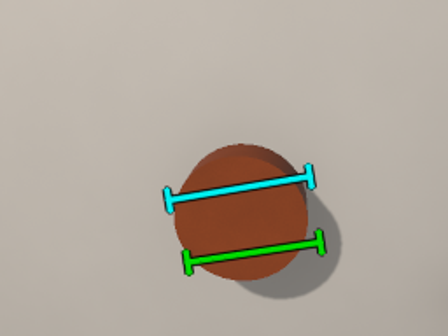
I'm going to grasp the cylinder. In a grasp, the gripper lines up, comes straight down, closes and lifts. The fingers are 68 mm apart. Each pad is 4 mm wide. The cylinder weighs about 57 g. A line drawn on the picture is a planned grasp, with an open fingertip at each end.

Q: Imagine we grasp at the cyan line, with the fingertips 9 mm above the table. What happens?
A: It's held firmly, and lifts cleanly.
